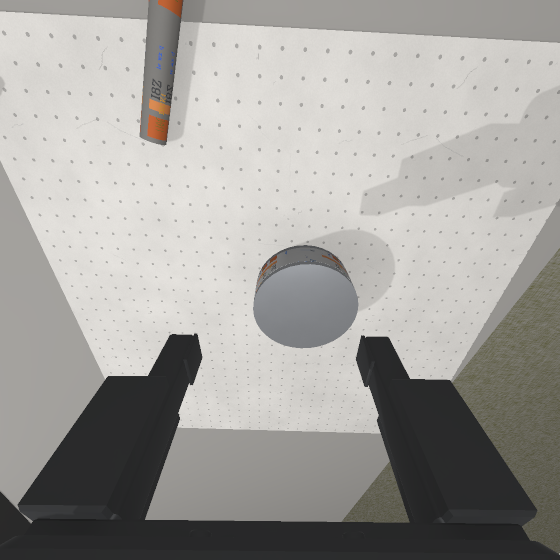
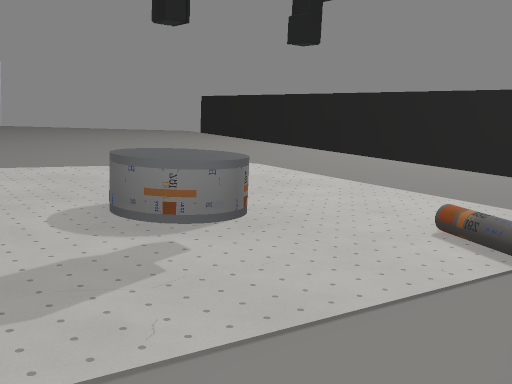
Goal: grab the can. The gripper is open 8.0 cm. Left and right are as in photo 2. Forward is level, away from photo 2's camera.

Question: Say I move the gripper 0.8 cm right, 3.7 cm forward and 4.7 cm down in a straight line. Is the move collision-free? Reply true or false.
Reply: true
